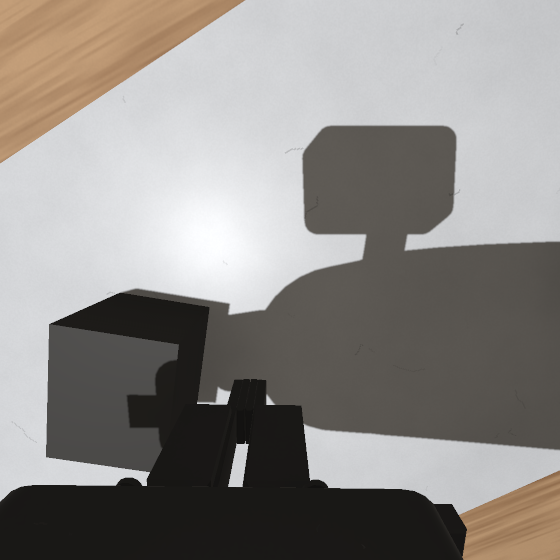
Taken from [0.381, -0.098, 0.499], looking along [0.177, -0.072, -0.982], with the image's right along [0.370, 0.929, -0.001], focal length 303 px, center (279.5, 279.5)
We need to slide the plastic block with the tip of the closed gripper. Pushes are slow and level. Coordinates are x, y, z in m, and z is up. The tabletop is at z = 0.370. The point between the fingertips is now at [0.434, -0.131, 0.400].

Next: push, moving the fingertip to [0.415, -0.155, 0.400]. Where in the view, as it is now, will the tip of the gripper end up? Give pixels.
[166, 370]

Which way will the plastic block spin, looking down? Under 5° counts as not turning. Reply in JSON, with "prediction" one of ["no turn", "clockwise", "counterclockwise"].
{"prediction": "counterclockwise"}

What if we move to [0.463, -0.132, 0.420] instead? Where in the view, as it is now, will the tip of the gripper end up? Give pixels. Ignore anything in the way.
[276, 512]

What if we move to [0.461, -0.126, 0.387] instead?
[288, 426]
